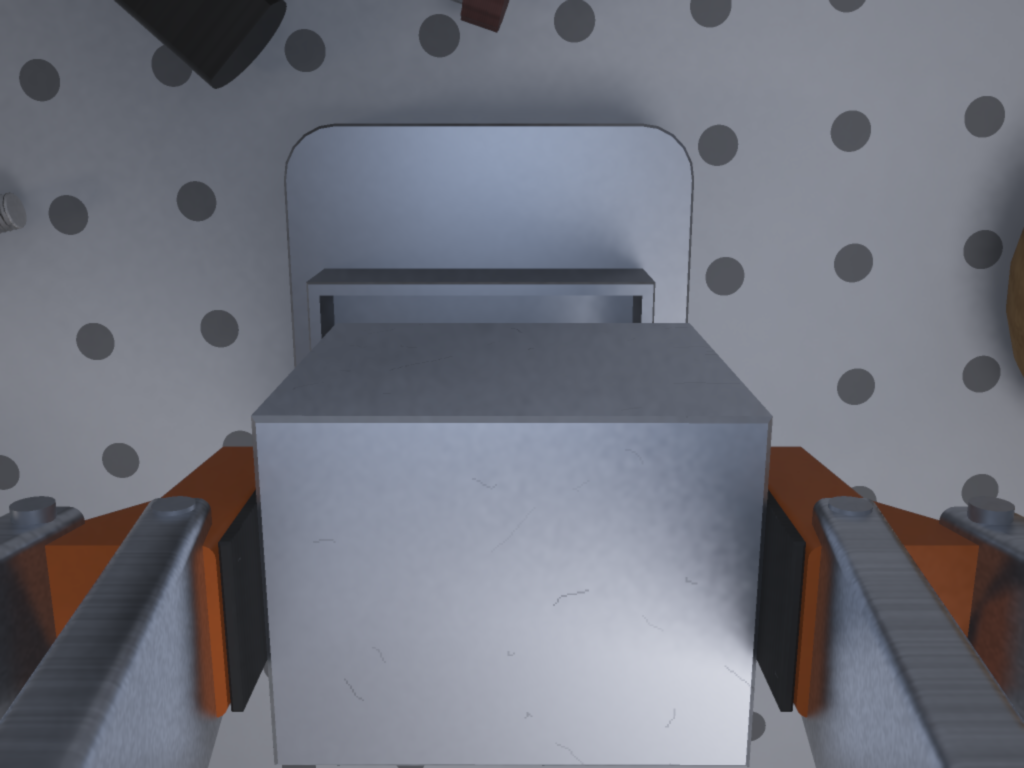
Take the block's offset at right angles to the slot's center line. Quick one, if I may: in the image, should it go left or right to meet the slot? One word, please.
left
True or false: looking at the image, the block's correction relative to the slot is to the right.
False
